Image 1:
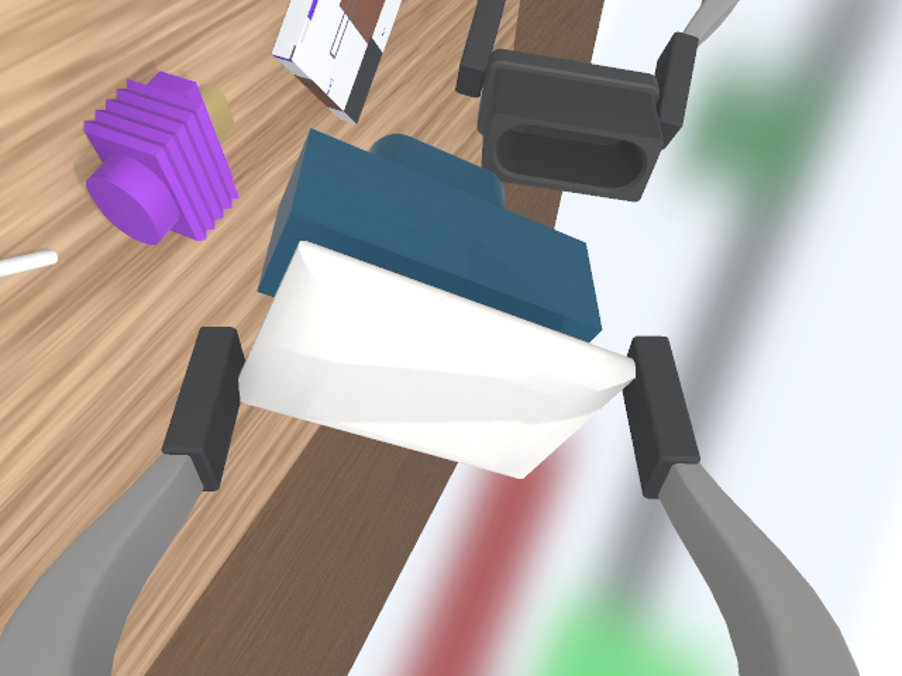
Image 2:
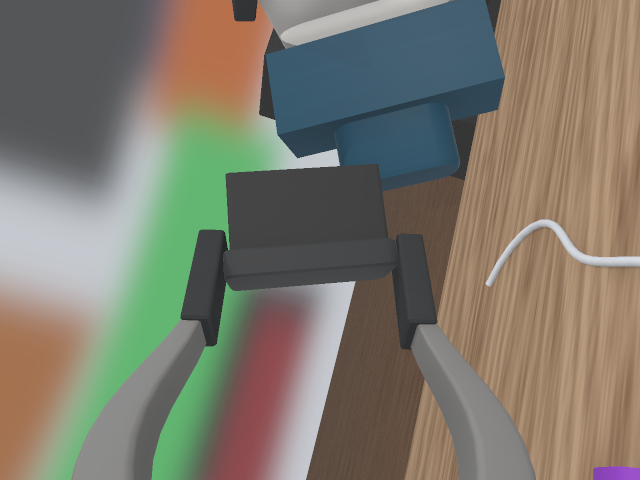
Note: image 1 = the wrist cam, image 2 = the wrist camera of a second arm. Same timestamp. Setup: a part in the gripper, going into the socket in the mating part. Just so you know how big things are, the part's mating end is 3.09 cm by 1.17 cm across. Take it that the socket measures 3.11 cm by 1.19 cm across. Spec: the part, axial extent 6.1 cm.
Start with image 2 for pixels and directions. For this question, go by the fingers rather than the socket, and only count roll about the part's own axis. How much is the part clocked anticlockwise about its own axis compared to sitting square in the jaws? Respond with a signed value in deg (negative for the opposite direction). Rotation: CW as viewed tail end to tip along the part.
-25
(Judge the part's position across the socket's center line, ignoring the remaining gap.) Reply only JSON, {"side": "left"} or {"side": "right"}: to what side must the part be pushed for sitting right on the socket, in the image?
{"side": "left"}
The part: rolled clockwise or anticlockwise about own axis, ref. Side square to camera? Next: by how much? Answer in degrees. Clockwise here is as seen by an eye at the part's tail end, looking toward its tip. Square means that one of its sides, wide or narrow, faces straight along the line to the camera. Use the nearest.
2° clockwise
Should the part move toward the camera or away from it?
toward
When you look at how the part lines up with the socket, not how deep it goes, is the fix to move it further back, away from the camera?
No
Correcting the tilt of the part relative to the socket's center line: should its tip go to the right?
no
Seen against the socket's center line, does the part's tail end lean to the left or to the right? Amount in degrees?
3° left
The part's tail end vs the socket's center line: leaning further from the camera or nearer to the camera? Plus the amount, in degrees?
2° nearer
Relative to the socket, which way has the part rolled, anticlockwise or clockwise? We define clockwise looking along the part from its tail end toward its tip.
clockwise
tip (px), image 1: (437, 173)
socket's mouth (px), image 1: (569, 159)
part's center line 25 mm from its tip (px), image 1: (435, 251)
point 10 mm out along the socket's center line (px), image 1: (572, 189)
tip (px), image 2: (401, 180)
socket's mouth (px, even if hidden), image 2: (301, 180)
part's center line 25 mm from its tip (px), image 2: (384, 94)
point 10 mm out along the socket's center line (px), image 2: (298, 142)
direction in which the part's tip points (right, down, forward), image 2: [0.15, 0.96, -0.22]
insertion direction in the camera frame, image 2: [0.10, 0.97, -0.24]
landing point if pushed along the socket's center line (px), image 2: (402, 185)
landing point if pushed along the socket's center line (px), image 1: (438, 170)
